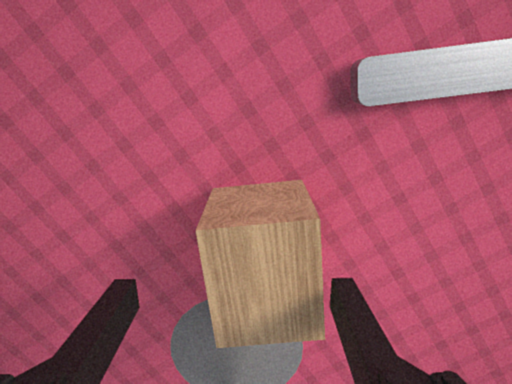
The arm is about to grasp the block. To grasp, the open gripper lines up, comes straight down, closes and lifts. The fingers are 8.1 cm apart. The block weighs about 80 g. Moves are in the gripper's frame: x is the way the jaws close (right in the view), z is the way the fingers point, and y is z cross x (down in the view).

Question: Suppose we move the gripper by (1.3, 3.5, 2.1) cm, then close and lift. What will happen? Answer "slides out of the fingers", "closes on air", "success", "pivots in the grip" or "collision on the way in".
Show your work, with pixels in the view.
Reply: Open fingertips: (186, 325) and (342, 325)
Their height above the table: 2.5 cm
Way in: clear.
Between the pads: nothing. They close 0.4 cm to the side of it.
Answer: closes on air
